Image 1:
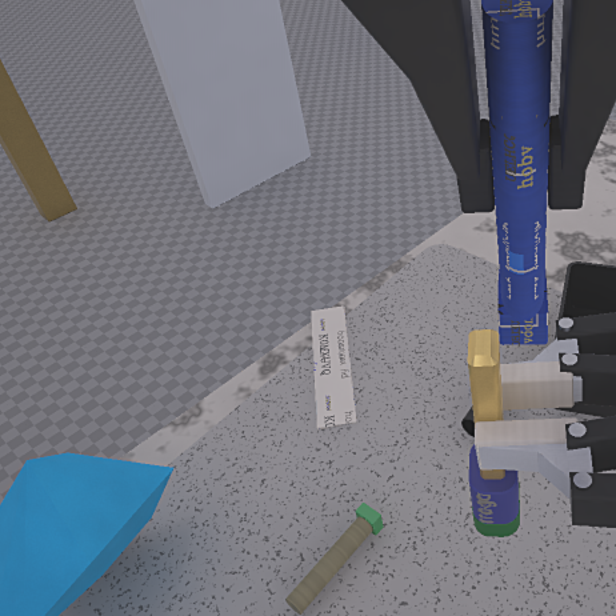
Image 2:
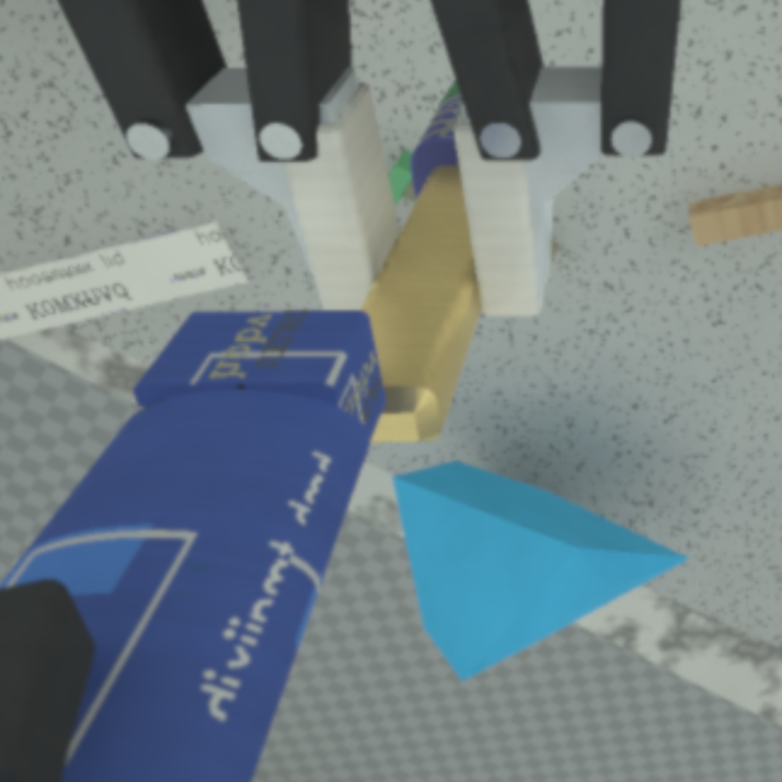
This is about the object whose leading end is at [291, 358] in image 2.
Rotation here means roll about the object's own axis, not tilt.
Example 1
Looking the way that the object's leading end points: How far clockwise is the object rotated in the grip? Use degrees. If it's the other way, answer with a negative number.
0

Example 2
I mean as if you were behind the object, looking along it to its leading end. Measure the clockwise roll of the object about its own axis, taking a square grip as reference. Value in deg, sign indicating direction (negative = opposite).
0
